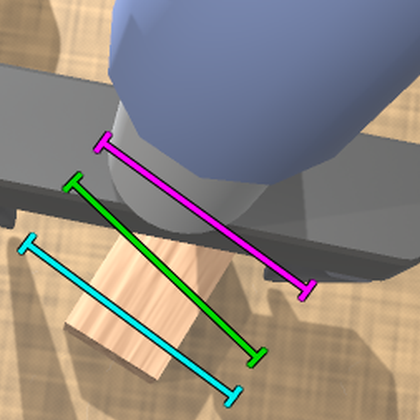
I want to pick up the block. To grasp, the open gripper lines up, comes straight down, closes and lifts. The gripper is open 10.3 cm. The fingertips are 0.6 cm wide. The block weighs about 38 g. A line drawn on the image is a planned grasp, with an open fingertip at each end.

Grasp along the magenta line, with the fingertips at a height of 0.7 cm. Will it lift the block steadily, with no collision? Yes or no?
No
